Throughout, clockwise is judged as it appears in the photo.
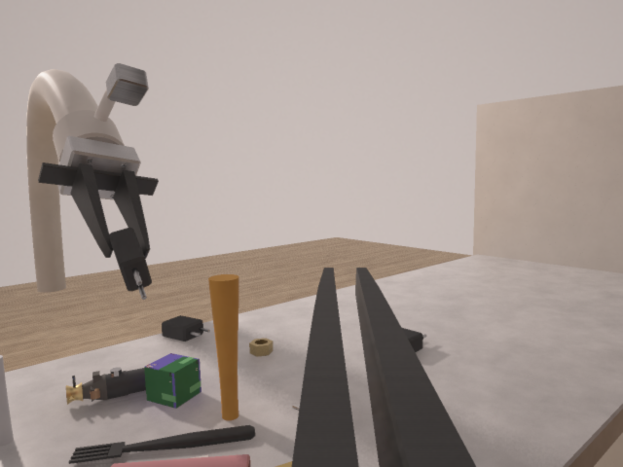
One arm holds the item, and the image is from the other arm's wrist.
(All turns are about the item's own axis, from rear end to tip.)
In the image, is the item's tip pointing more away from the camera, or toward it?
Toward

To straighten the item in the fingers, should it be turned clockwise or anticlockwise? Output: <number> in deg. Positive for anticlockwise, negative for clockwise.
-28

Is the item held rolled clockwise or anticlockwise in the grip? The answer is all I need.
Anticlockwise
